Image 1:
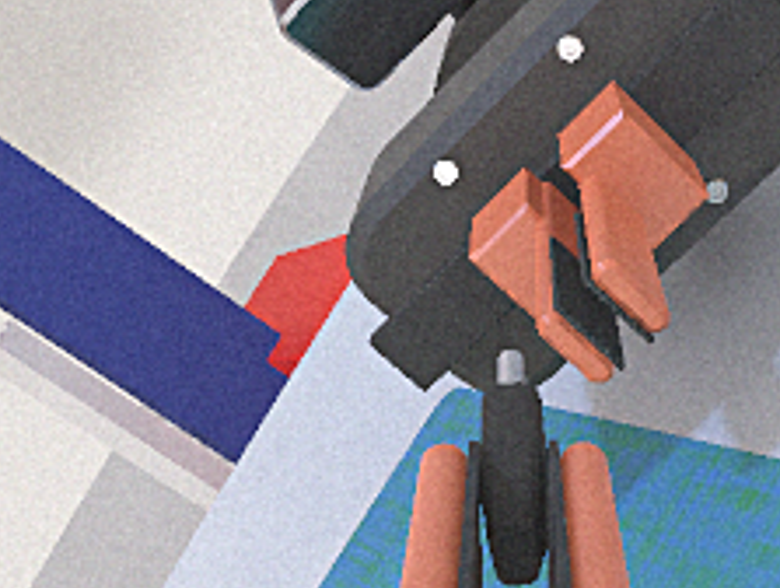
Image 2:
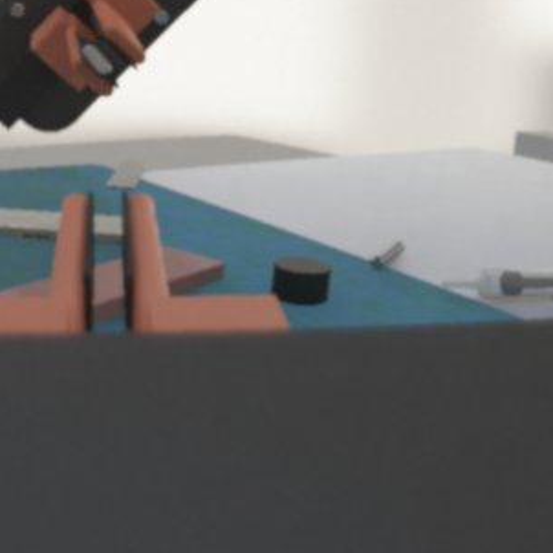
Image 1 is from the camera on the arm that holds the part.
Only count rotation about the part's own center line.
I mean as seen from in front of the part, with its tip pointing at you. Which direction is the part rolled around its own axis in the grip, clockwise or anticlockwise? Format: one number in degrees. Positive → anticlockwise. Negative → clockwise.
-5
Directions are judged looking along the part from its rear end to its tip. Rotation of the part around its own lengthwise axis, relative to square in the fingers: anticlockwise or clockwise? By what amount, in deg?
5 degrees anticlockwise
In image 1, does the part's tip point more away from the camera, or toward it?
Away
